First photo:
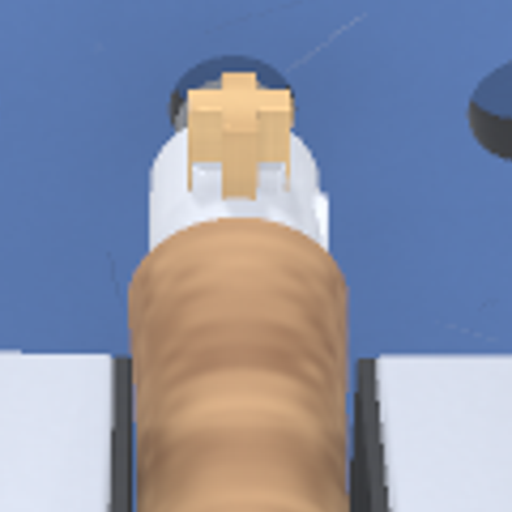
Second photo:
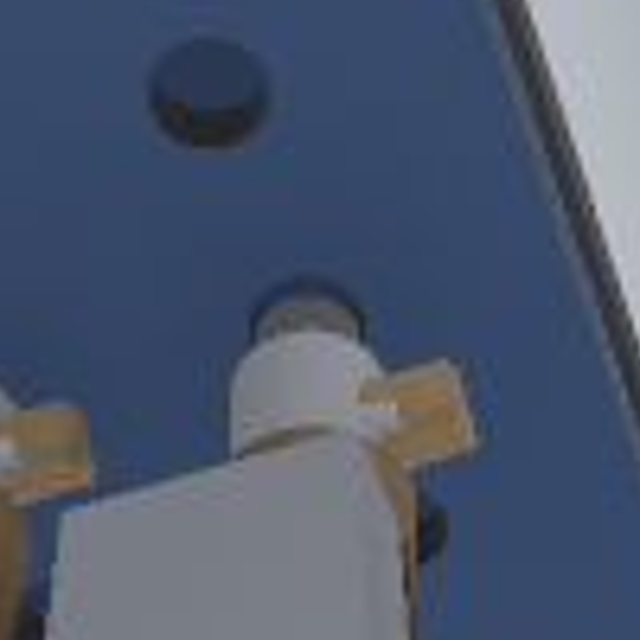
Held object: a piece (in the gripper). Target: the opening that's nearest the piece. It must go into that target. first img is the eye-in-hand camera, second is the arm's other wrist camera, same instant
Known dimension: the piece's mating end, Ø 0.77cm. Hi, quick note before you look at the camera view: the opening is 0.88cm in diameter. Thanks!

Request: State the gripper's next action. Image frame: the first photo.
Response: It's lined up and straight, so guide it straight in.
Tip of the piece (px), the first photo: [232, 122]
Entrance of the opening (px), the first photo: [232, 108]
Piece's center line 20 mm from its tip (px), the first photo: [237, 301]
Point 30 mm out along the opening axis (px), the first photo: [241, 387]
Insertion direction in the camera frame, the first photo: [0.01, -0.59, 0.81]
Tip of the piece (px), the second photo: [307, 337]
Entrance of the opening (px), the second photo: [306, 325]
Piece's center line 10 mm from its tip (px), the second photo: [309, 417]
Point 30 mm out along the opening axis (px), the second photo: [315, 586]
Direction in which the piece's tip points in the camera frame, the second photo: [0.02, -0.58, 0.82]
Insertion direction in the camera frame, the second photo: [0.02, -0.58, 0.81]
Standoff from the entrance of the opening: 1.7 mm
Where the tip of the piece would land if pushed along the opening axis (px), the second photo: [306, 325]
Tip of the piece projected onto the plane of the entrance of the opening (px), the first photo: [232, 108]
